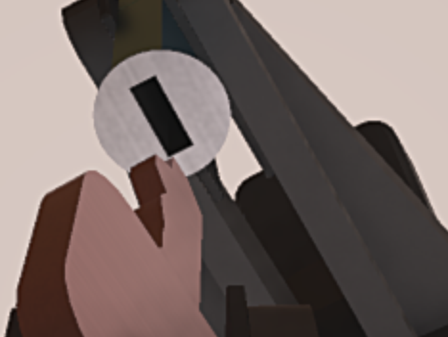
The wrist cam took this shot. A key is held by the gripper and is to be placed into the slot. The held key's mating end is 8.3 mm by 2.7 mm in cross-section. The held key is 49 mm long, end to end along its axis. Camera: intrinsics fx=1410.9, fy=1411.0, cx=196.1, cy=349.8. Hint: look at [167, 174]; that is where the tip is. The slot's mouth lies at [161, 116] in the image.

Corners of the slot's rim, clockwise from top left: [128, 88], [155, 74], [194, 145], [168, 157]
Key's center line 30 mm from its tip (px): [154, 328]
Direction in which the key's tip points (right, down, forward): [0.02, -0.50, 0.87]
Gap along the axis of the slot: 1.63 cm
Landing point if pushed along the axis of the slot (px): [168, 111]
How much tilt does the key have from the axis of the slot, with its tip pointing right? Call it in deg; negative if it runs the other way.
2
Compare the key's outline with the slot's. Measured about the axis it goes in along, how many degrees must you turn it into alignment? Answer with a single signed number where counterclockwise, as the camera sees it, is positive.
-3 degrees
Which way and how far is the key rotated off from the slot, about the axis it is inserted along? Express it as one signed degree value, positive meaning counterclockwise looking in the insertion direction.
+3°
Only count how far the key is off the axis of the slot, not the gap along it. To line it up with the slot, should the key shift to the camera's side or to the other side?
the other side
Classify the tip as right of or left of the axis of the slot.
Right
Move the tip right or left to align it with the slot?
Left
